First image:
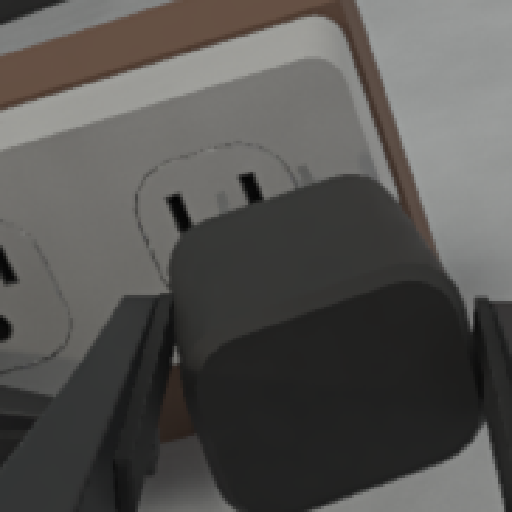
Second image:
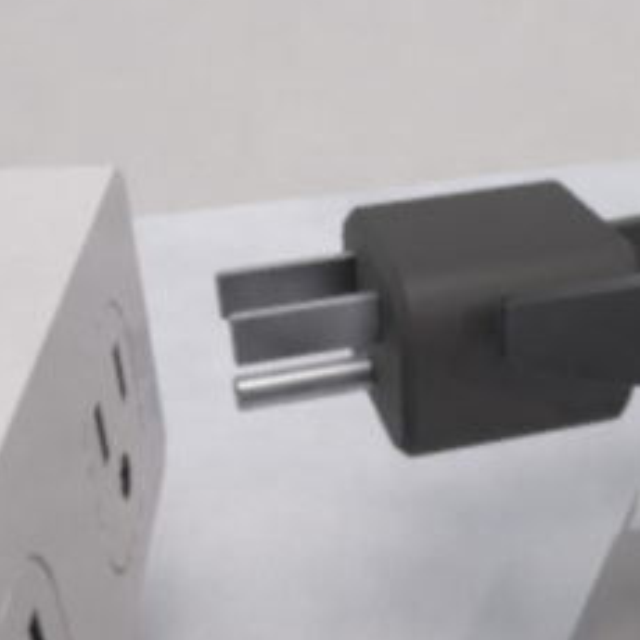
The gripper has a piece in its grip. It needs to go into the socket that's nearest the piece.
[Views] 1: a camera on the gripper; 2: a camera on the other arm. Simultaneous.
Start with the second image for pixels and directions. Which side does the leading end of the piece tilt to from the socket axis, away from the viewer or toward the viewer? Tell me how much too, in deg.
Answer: toward, 10 degrees
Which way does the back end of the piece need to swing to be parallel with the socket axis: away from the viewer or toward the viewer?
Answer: toward
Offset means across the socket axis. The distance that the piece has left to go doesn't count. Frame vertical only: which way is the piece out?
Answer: Toward the top
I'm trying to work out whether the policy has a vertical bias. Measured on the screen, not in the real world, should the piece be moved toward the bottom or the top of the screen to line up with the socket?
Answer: Bottom
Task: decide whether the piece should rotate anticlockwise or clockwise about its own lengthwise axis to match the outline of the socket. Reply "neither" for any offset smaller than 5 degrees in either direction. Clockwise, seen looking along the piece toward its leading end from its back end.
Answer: neither
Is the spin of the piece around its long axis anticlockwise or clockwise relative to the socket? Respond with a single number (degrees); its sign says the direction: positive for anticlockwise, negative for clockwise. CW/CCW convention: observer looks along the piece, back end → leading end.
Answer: -3
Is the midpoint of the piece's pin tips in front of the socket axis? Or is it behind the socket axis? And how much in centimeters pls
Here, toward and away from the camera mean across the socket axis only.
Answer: behind, 0.64 cm
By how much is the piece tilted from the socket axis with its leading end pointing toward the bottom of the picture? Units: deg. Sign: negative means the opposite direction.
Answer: 8
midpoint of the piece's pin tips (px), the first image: [275, 226]
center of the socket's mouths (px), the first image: [227, 230]
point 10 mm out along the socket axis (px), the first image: [221, 261]
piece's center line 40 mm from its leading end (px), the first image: [327, 360]
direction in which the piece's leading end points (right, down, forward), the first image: [-0.18, -0.27, 0.95]
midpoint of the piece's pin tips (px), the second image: [229, 354]
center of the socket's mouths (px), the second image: [118, 437]
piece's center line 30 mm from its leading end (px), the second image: [457, 317]
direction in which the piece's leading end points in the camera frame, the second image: [-0.97, 0.18, -0.19]
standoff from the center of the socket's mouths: 1.28 cm
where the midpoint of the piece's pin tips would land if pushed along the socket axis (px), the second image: [126, 357]
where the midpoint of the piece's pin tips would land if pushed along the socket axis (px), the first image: [279, 189]
